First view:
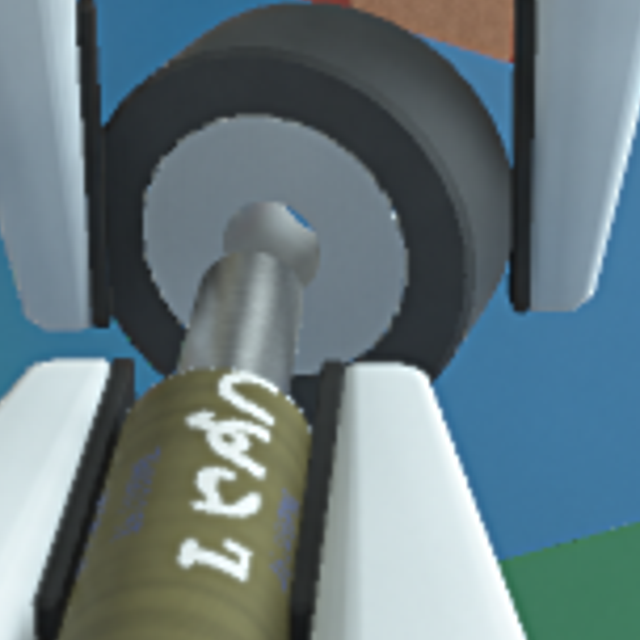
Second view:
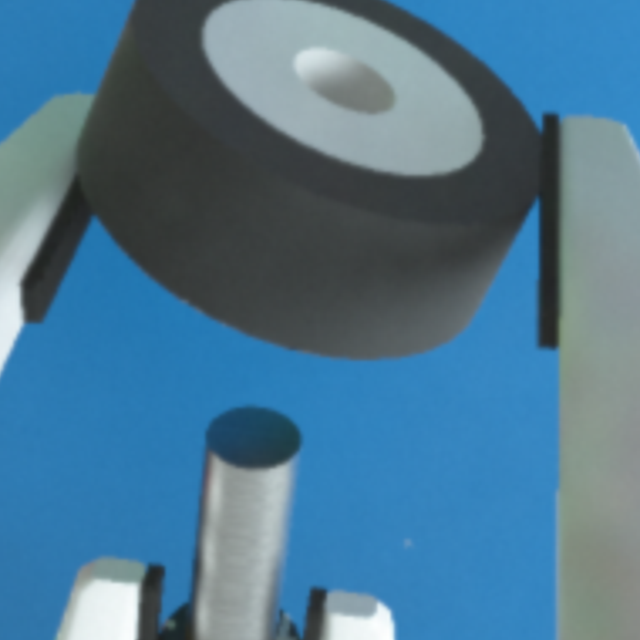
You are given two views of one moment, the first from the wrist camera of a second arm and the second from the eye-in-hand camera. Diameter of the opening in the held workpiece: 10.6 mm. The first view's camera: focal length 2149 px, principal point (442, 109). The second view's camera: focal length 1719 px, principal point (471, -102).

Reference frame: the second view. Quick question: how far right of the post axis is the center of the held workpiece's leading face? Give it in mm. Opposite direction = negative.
0.3
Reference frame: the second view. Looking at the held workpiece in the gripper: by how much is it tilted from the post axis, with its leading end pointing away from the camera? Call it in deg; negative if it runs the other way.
1
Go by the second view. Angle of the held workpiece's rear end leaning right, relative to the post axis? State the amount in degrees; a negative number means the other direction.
16
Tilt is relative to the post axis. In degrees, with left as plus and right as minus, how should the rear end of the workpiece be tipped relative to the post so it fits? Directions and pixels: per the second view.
+16°
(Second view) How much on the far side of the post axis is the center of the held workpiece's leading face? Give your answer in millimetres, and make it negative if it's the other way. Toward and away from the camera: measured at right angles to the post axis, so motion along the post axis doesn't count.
5.7
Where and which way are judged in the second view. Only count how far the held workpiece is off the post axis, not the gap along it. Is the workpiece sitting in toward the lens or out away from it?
out
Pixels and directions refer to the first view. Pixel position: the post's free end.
(250, 299)
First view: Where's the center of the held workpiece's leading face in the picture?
(271, 249)
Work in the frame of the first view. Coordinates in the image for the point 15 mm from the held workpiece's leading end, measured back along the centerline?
(321, 195)
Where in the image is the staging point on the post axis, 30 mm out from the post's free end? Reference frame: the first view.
(278, 171)
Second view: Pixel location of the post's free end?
(253, 437)
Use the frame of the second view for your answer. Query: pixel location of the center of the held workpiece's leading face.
(282, 214)
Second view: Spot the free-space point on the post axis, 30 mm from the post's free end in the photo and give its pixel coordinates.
(283, 183)
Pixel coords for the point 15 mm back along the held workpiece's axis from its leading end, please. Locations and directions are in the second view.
(340, 92)
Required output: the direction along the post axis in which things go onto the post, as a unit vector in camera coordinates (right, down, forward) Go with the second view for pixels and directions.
[-0.14, 0.92, 0.36]
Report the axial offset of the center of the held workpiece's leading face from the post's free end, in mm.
23.0 mm
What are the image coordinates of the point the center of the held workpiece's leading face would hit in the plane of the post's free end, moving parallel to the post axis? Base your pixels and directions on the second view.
(260, 401)
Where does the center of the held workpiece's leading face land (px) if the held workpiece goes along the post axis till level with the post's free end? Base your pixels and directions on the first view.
(249, 354)
